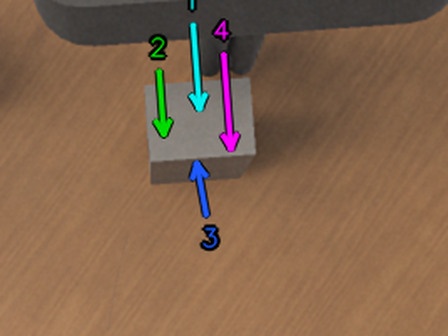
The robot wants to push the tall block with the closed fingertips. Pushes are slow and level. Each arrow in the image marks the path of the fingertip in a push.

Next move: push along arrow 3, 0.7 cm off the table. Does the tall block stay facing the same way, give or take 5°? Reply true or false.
true

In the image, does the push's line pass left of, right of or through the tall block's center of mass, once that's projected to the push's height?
Through it

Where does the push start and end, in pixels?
From [206, 215] to [196, 163]
